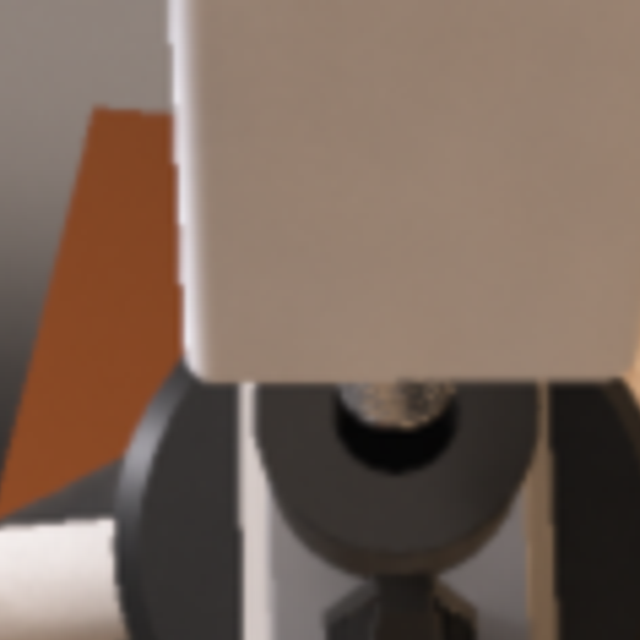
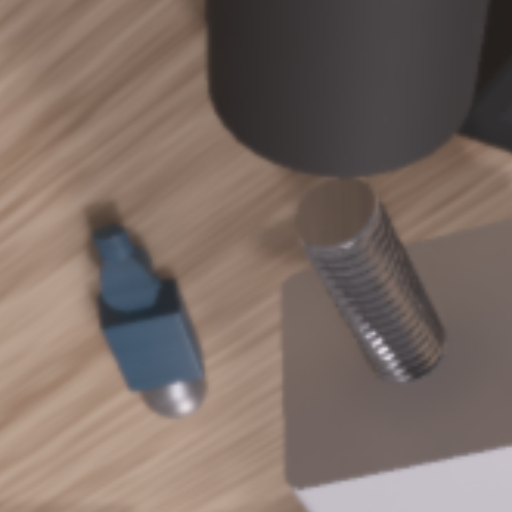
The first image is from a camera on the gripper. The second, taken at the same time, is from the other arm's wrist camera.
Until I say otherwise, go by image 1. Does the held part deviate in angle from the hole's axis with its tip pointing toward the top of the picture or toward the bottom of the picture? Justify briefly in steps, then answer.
Tip at (395, 377)
30 mm back along its center line: (410, 109)
If it were straight, that would be at (398, 297)
The difference has a component of 195.9 px toward the top of the picture
At about 17.68 px/mm, that's 195.9 / 17.68 = 11.1 mm
Its rear end leans asin(11.1 / 30) = 22° that way, so its tip points toward the bottom of the picture
Answer: Down

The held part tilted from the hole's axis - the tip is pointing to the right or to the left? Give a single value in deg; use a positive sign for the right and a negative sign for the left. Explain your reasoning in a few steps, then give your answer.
Tip at (395, 377)
30 mm back along its center line: (410, 109)
If it were straight, that would be at (398, 297)
The difference has a component of 13.9 px to the right
At about 17.92 px/mm, that's 13.9 / 17.92 = 0.8 mm
Its rear end leans asin(0.8 / 30) = 2° that way, so its tip points to the left
Answer: -2

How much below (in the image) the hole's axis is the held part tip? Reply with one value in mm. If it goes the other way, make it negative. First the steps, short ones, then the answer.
Tip at (395, 377), hole at (396, 410)
Gap along the axis ≈ 14.2 mm
Pushed straight in, it lands at (394, 407)
Its miss has a component of 3.7 px toward the top of the picture
Scale that way ≈ 14.19 px/mm
Offset = 3.7 / 14.19 = 0.3 mm
Answer: -0.3

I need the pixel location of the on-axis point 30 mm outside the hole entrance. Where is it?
(398, 343)

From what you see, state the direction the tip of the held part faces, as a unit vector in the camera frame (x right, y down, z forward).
[0.00, 0.54, 0.84]

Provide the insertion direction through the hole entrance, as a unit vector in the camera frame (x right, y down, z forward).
[0.03, 0.19, 0.98]

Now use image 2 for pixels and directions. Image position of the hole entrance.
(340, 83)

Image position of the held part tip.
(334, 211)

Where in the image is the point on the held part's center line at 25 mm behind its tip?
(418, 369)

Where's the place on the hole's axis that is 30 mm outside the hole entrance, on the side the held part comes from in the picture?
(323, 327)

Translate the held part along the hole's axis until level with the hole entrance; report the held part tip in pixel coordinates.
(343, 84)
